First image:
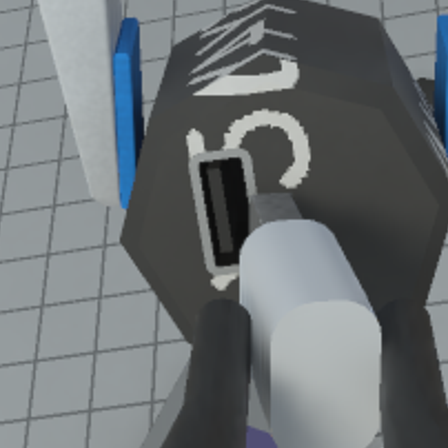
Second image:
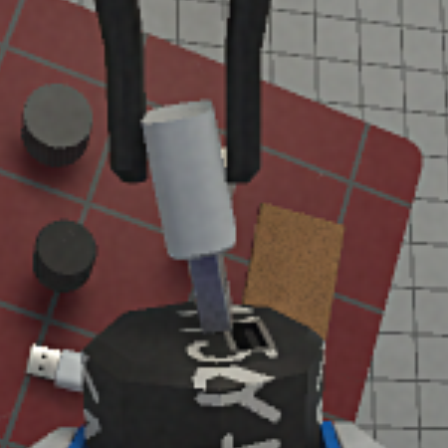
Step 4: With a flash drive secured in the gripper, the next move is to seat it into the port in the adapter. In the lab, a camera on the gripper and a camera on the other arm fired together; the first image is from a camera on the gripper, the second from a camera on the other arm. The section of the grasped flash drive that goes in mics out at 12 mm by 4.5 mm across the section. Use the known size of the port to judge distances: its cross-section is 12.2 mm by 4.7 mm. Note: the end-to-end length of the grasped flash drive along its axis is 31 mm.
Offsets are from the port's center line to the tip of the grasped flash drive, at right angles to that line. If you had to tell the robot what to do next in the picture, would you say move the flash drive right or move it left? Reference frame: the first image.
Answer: I'd say move it left.
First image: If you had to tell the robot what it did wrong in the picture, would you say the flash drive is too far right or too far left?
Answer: I'd say it's too far right.
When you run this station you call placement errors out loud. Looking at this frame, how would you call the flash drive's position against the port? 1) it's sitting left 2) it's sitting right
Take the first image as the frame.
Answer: 2
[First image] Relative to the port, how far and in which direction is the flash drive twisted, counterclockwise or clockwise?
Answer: It's twisted 8° clockwise.
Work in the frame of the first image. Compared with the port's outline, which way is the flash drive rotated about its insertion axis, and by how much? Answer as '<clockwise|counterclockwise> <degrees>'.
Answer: clockwise 8
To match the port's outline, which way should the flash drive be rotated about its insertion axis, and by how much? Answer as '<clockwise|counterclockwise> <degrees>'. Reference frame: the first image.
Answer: counterclockwise 8
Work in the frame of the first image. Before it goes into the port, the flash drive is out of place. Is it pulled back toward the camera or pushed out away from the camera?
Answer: Pushed out
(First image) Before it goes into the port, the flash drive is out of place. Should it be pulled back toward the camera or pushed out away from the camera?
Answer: Pulled back
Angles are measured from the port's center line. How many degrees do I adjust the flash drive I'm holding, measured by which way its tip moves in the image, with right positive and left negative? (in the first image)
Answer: 10°
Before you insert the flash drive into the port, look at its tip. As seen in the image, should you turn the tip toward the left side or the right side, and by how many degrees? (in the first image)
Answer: The right side, 10 degrees
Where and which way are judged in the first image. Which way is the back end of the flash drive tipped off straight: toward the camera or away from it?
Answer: The back end is tipped toward the camera.
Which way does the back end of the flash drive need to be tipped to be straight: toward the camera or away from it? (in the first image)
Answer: The back end needs to be tipped away from the camera.
